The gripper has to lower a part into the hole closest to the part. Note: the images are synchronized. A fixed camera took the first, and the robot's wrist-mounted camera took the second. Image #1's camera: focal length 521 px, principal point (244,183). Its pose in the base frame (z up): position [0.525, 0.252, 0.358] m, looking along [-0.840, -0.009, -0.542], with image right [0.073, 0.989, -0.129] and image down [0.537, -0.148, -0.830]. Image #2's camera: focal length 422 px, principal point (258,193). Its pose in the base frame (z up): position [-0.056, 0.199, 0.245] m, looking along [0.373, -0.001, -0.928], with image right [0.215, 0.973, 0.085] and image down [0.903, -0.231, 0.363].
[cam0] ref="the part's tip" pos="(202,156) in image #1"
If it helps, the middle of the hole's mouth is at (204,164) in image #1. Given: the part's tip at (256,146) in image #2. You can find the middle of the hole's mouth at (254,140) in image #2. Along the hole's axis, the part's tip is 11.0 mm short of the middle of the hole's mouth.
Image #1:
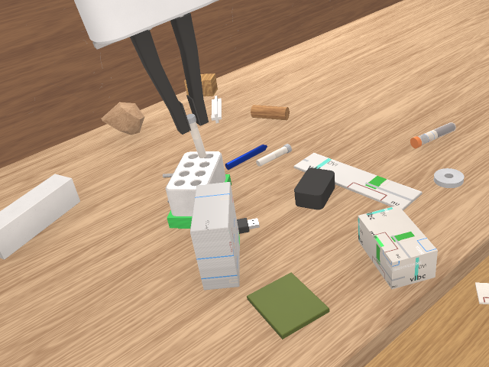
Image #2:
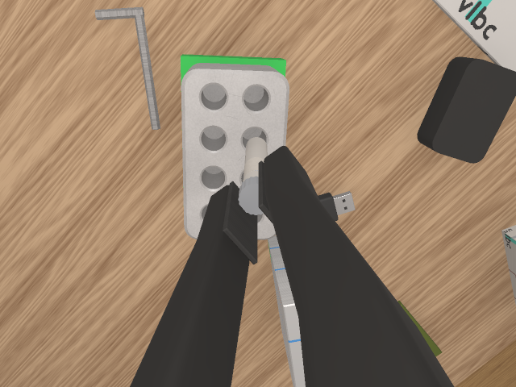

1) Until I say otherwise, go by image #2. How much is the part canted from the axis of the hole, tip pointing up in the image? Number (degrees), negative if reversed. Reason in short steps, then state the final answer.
Tip at (256,146)
50 mm back along its center line: (256,194)
If it were straight, that would be at (268,185)
The difference has a component of 9.4 px down in the image
At about 2.77 px/mm, that's 9.4 / 2.77 = 3.4 mm
Its rear end leans asin(3.4 / 50) = 4° that way, so its tip points up in the image
Final answer: 4
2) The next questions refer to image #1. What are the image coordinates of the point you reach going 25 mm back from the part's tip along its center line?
(196,138)
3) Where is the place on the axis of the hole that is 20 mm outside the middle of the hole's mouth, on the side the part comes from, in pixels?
(201,149)
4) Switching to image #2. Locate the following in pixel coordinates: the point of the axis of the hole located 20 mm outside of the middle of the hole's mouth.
(258,152)
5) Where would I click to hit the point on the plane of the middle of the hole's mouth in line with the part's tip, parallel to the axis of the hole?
(254,140)
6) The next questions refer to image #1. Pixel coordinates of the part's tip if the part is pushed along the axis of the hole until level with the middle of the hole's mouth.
(204,164)
